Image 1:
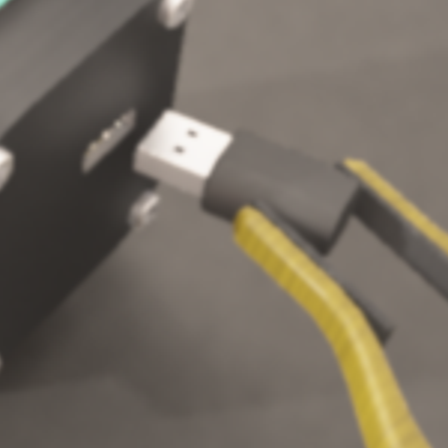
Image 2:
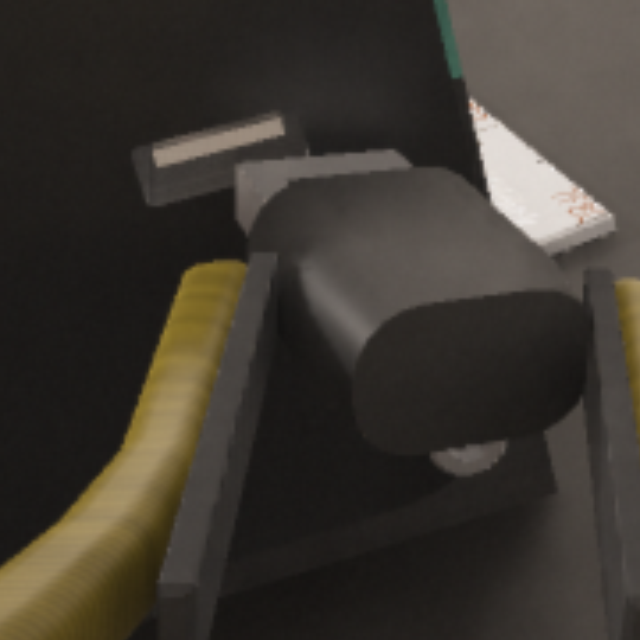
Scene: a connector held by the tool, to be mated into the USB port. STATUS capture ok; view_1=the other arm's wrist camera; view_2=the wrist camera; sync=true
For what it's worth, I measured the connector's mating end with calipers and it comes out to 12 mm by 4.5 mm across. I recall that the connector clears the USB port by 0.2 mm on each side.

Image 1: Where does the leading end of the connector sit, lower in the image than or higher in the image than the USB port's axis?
higher
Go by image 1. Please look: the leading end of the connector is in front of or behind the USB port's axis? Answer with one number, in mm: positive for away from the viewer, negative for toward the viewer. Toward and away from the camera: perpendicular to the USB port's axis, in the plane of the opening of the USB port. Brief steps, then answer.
Image 1: leading end at x=150, y=139, USB port at x=109, y=140
Image 2: leading end at x=317, y=184, USB port at x=222, y=157
Let g be the gap along the axis, d the offset away from image 1's camera, and s the offset downward in image 1
s ≈ -3.7 mm
In image 1 it looks 5.3 mm out along the axis: 0.94 g + 0.34 d = 5.3
In image 2 it looks 6.7 mm across the axis (right is positive): 0.74 d - 0.67 s = 6.7
Solving: g = 3.6 mm, d = 5.7 mm
=> 5.7
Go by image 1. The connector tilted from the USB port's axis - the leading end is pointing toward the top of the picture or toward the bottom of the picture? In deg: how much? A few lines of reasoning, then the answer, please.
Leading end at x=150, y=139
30 mm back along its center line: x=328, y=213
If it were straight, that would be at x=309, y=242
The difference has a component of 35.6 px toward the top of the picture
At about 6.62 px/mm, that's 35.6 / 6.62 = 5.4 mm
Its back end leans asin(5.4 / 30) = 10° that way, so its leading end points toward the bottom of the picture
=> down, 10 deg
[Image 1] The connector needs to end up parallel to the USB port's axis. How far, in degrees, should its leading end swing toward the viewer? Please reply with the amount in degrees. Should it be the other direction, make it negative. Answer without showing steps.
-6
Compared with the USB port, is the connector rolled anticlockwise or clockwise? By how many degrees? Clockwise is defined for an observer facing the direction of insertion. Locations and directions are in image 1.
clockwise, 15 deg
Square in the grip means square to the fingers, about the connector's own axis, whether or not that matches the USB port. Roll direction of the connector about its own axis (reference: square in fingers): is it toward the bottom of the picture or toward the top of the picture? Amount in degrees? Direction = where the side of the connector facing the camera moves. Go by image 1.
down, 2 deg
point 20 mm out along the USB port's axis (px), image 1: x=213, y=209
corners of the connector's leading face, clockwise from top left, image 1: x=167, y=110, x=162, y=132, x=132, y=169, x=137, y=146
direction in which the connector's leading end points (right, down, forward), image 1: [-0.87, -0.35, 0.34]
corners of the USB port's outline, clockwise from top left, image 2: x=129, y=149, x=296, y=106, x=312, y=164, x=148, y=208
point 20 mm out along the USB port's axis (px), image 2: x=229, y=280
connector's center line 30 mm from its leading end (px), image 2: x=462, y=353
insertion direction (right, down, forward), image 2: [-0.24, -0.33, 0.92]
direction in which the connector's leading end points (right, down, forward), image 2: [-0.42, -0.25, 0.87]
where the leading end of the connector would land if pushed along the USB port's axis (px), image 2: x=313, y=165
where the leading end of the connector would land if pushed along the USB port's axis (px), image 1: x=132, y=127
